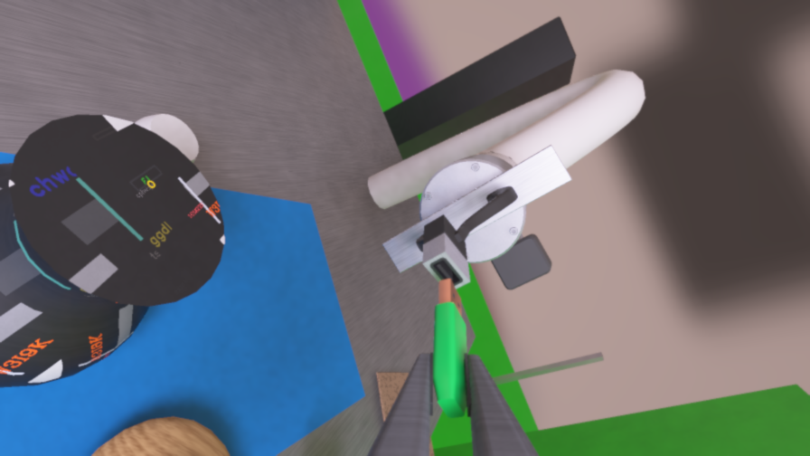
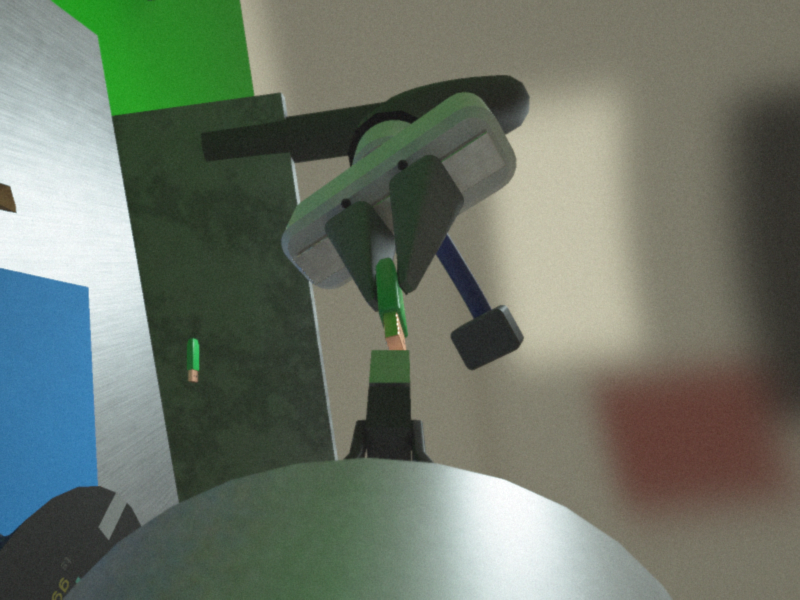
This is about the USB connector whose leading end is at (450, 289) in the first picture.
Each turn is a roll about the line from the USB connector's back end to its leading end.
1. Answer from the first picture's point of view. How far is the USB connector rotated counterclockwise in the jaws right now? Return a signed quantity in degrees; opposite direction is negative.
21
